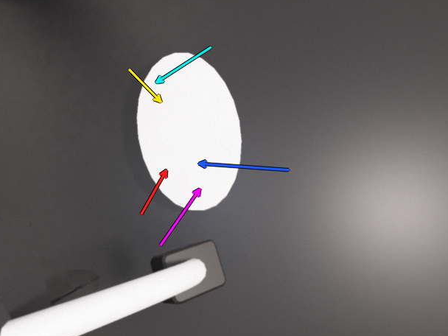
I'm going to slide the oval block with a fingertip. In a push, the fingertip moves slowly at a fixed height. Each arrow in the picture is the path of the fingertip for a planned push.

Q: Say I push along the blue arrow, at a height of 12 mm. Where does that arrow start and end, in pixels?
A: From (288, 169) to (199, 163)

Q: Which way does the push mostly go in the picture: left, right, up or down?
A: left

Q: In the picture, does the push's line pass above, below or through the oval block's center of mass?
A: Below it

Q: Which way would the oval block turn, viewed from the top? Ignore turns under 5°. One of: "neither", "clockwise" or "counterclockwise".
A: clockwise
